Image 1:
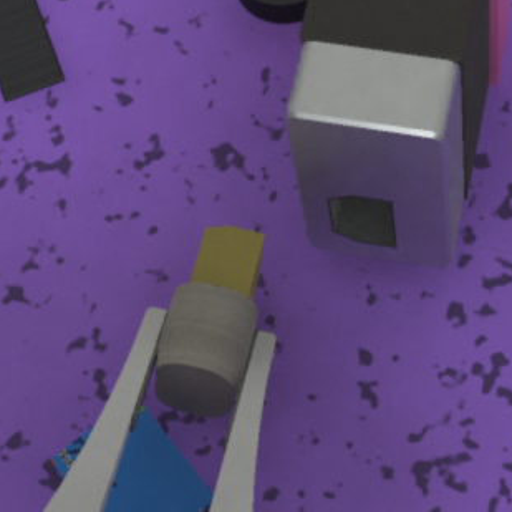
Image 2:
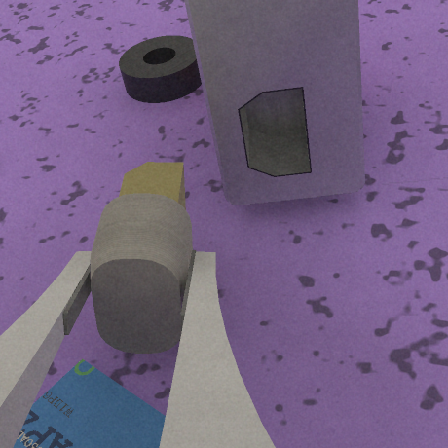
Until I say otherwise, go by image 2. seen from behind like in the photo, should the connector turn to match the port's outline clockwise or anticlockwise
anticlockwise
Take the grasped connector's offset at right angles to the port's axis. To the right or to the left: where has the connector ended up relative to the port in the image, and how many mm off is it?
To the left, 27.6 mm
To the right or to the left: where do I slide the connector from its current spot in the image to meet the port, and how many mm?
To the right, 27.6 mm
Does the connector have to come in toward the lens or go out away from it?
in
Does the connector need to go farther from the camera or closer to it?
Closer to the camera, by 15.1 mm.
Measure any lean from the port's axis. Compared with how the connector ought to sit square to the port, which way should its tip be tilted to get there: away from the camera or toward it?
Toward it
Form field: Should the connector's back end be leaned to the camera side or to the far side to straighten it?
The back end should be leaned 4° to the far side.
